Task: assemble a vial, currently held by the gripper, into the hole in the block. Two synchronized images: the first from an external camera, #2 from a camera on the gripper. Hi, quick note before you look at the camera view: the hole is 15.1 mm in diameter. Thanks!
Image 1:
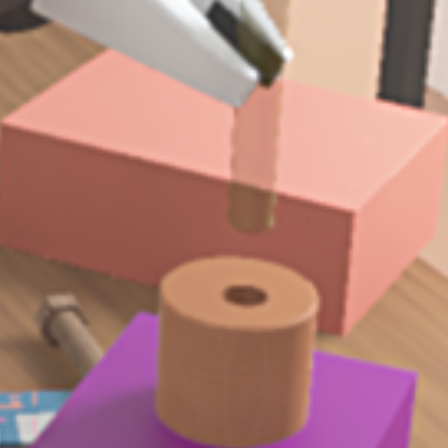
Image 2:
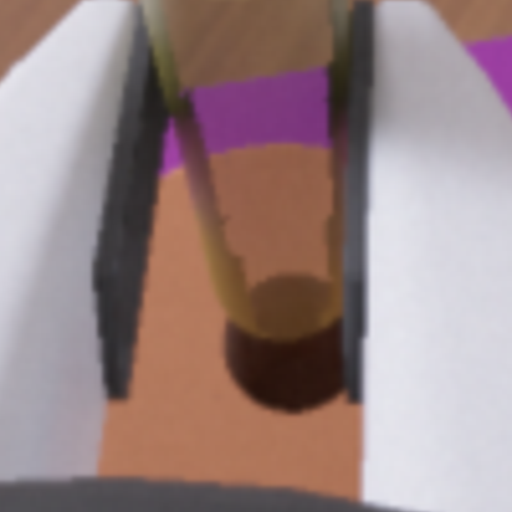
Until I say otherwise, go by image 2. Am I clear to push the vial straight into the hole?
Yes. It's lined up and straight, so guide it straight in.

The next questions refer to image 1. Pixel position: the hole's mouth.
(244, 295)

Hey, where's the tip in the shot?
(249, 224)

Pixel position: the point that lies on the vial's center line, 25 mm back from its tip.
(255, 148)

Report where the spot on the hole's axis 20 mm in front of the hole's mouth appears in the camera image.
(248, 237)

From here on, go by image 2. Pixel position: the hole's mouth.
(293, 342)

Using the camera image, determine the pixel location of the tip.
(285, 269)

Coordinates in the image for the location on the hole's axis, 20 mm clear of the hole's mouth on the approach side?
(285, 284)

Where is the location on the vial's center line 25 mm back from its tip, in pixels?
(272, 177)

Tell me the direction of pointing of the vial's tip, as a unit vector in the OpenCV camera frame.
[0.01, 0.49, 0.87]

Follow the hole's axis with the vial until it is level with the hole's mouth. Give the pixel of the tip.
(295, 340)

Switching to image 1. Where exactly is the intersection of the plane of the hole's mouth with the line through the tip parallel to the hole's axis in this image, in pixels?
(245, 296)

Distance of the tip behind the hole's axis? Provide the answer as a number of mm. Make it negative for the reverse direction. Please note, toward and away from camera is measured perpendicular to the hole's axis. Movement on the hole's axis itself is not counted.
-0.2
